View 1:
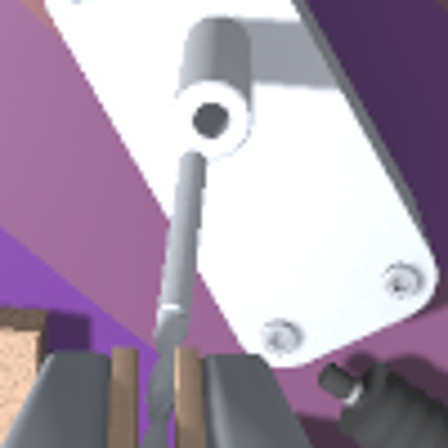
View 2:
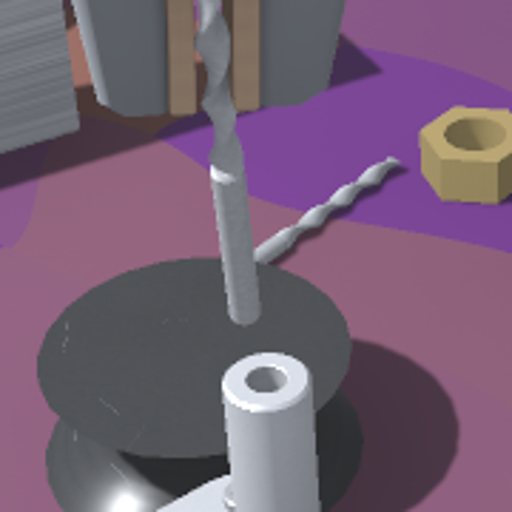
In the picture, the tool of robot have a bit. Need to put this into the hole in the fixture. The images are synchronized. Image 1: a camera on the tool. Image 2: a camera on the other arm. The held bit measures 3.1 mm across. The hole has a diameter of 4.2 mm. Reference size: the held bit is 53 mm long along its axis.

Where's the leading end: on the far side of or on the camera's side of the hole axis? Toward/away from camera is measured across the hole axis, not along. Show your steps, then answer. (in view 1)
View 1: leading end at (193, 160), hole at (211, 120)
View 2: leading end at (245, 313), hole at (266, 378)
Let g be the gap along the axis, d the offset away from view 1's camera, and s the offset to the right in view 1
s ≈ -1.6 mm
In view 1 it looks 4.4 mm out along the axis: 0.3 g + 0.95 d + 0.02 s = 4.4
In view 2 it looks 6.5 mm out along the axis: 0.77 g - 0.64 d = 6.5
Solving: g = 9.8 mm, d = 1.6 mm
So: far side

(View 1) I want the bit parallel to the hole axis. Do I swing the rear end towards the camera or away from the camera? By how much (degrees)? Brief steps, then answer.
If it were straight, the bit would be seen about 19° from end-on
It's seen about 38° from end-on
Its rear end leans 38 - 19 = 19° away from the camera, so its leading end points towards the camera
So: 19° towards

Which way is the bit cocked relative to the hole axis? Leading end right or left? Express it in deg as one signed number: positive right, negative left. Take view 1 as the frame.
1
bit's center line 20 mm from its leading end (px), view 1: (177, 290)
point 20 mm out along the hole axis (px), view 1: (207, 180)
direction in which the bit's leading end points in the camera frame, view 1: [0.15, -0.51, 0.85]
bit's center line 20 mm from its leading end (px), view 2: (230, 193)
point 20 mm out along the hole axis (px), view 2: (253, 219)
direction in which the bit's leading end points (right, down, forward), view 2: [0.06, 0.58, 0.81]
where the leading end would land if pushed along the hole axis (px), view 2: (251, 389)
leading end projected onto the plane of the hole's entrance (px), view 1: (196, 132)
